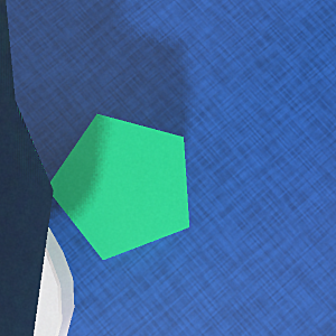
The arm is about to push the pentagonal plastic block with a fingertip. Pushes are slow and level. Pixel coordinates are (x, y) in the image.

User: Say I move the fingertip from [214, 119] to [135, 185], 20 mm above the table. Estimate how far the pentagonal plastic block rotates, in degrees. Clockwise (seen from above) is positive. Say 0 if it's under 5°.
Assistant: 0
